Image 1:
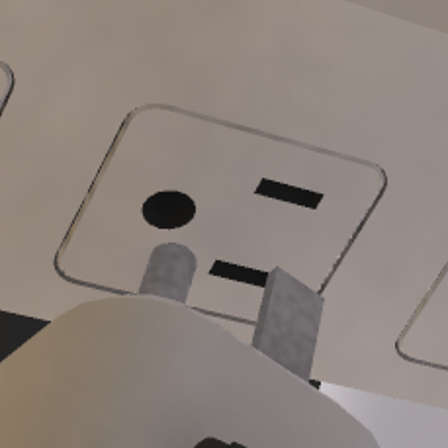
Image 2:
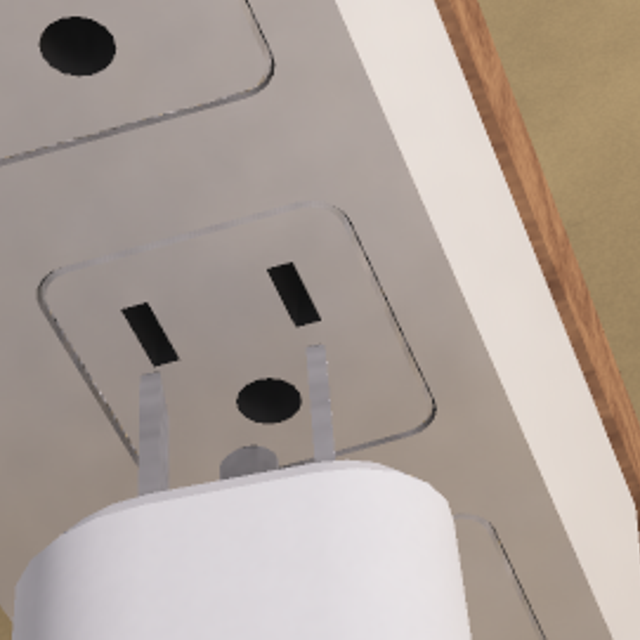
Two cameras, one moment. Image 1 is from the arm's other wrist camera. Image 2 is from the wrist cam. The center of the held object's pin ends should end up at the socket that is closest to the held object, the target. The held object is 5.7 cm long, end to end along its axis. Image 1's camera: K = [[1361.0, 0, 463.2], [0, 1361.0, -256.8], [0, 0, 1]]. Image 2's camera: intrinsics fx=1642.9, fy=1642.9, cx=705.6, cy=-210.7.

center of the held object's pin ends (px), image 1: [219, 285]
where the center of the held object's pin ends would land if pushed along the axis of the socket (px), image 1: [221, 230]
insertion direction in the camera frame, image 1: [-0.13, -0.46, 0.88]
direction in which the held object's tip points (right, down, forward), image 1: [0.07, -0.47, 0.88]
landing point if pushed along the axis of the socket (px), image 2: [252, 349]
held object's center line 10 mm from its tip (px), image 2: [247, 529]
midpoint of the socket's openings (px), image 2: [244, 356]
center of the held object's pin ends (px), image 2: [242, 417]
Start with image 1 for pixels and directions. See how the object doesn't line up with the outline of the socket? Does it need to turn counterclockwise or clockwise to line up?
counterclockwise
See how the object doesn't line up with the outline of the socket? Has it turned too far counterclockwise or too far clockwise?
clockwise
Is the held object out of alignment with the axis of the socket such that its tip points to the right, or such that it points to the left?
right
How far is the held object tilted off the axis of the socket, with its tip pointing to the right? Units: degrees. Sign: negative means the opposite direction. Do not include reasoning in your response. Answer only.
11
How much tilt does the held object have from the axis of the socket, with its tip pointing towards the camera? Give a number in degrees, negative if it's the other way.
1
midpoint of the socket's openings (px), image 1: [221, 223]
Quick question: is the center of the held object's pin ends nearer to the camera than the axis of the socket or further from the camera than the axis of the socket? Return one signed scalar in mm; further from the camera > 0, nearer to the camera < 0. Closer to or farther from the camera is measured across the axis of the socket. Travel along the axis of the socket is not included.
1.0
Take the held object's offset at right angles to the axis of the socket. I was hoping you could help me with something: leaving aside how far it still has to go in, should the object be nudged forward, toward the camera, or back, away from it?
forward
